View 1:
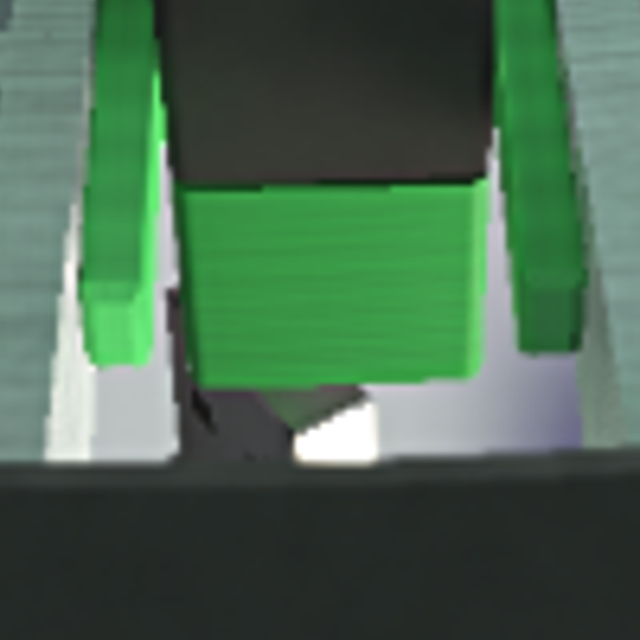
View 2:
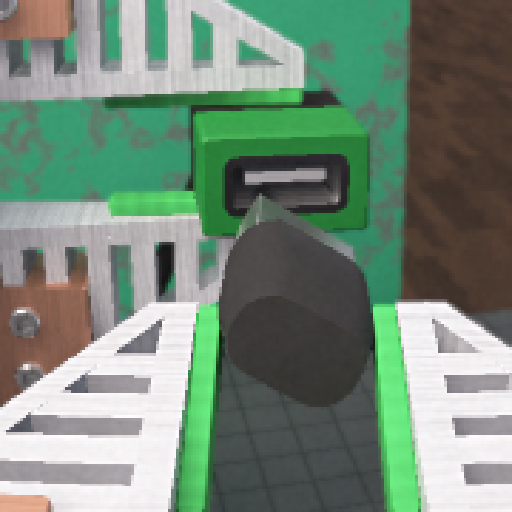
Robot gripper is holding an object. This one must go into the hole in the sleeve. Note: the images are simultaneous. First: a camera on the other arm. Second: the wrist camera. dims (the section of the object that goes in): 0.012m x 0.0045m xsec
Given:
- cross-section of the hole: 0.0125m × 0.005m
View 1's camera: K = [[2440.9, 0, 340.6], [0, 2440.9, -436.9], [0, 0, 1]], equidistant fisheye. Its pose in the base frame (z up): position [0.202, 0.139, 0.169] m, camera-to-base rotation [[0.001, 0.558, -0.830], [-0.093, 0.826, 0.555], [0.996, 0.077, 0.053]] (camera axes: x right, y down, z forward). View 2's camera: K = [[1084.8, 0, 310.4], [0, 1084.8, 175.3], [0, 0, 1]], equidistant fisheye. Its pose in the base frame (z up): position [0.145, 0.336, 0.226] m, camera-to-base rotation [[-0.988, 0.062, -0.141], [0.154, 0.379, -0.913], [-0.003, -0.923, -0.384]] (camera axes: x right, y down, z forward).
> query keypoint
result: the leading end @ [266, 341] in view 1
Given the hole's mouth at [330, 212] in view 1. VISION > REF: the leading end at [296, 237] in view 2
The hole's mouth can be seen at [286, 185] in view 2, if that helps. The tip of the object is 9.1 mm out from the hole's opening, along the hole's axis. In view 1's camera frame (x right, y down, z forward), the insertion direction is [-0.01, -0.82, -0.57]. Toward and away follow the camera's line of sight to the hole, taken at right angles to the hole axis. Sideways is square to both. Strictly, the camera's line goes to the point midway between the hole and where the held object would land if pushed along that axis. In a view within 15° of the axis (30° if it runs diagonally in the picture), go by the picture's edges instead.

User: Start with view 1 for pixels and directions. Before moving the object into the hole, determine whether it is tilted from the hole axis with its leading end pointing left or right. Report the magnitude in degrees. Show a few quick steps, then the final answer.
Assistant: Leading end at [266, 341]
10 mm back along its center line: [273, 484]
If it were straight, that would be at [273, 461]
The difference has a component of 0.2 px left
At about 20.2 px/mm, that's 0.2 / 20.2 = 0.0 mm
Its back end leans asin(0.0 / 10) = 0° that way
Final answer: 0°

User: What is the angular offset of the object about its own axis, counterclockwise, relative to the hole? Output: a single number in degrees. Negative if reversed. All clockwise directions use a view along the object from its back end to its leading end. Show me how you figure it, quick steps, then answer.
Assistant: Across its leading end, its midline runs from [224, 359] to [306, 323]
Matched to the hole, that would run from [217, 342] to [314, 340]
So it's rolled about 31° clockwise
Final answer: -31

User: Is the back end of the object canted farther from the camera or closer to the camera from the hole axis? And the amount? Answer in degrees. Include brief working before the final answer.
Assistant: Leading end at [266, 341]
10 mm back along its center line: [273, 484]
If it were straight, that would be at [273, 461]
The difference has a component of 24.5 px closer to the camera
At about 16.32 px/mm, that's 24.5 / 16.32 = 1.5 mm
Its back end leans asin(1.5 / 10) = 9° that way, so its leading end points farther from the camera
Final answer: Closer, 9°

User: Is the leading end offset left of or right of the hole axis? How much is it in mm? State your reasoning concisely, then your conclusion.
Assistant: Leading end at [266, 341], hole at [330, 212]
Gap along the axis ≈ 9.1 mm
Pushed straight in, it lands at [258, 218]
Its miss has a component of 71.9 px left
Scale that way ≈ 22.66 px/mm
Offset = 71.9 / 22.66 = 3.2 mm
Final answer: Left, 3.2 mm

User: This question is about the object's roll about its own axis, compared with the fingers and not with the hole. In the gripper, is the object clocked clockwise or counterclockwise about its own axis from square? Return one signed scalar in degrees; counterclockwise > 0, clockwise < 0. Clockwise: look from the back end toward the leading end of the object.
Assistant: -31

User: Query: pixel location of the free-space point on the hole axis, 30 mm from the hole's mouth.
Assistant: [340, 568]

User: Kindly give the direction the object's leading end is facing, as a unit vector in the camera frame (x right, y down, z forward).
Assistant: [-0.02, -0.90, -0.44]

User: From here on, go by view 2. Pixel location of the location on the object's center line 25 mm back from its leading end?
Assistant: [296, 332]

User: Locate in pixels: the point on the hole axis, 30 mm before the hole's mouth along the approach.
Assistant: [333, 280]

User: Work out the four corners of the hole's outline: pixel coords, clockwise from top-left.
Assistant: [232, 166], [339, 162], [339, 203], [233, 208]

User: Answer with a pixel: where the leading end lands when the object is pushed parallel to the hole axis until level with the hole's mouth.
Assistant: [284, 211]

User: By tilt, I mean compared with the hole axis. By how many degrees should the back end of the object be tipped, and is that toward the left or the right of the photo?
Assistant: 8°, toward the right.
